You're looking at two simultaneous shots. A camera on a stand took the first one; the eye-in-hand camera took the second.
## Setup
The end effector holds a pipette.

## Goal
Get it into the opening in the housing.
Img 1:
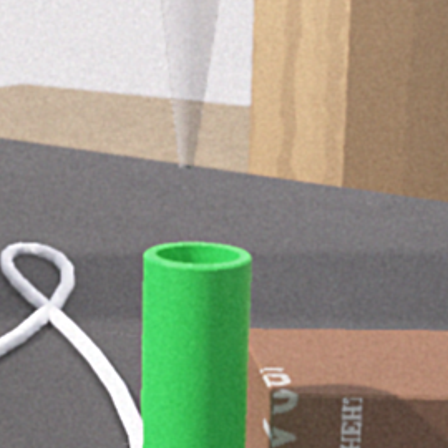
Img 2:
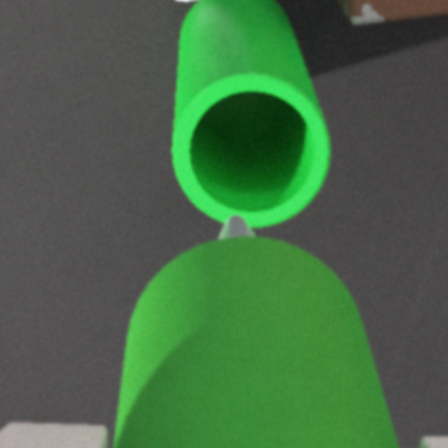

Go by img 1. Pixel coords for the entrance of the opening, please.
(197, 254)
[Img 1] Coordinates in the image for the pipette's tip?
(186, 167)
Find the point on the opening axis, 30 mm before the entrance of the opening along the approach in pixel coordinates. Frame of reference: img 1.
(201, 85)
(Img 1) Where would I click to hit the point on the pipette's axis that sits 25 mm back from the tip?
(189, 21)
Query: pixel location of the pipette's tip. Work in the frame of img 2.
(235, 225)
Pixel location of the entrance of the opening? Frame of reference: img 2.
(251, 151)
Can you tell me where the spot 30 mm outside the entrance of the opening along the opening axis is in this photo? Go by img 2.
(262, 227)
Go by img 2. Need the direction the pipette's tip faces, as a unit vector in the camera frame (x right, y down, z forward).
[0.03, -0.15, 0.99]
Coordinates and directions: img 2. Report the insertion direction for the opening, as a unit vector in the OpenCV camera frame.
[0.03, -0.15, 0.99]
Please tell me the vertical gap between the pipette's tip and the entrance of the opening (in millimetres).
16.4 mm
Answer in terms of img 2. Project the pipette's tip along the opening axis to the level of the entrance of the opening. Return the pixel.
(232, 184)
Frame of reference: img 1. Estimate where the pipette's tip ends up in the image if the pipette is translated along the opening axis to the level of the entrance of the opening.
(184, 259)
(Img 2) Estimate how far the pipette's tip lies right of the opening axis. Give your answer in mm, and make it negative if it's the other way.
-2.2
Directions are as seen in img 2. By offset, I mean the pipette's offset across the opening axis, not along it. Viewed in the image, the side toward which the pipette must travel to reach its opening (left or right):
Right
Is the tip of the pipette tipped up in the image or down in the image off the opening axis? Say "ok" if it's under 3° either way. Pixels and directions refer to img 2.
ok
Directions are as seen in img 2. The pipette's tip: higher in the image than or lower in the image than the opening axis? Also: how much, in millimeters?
lower, 3.9 mm
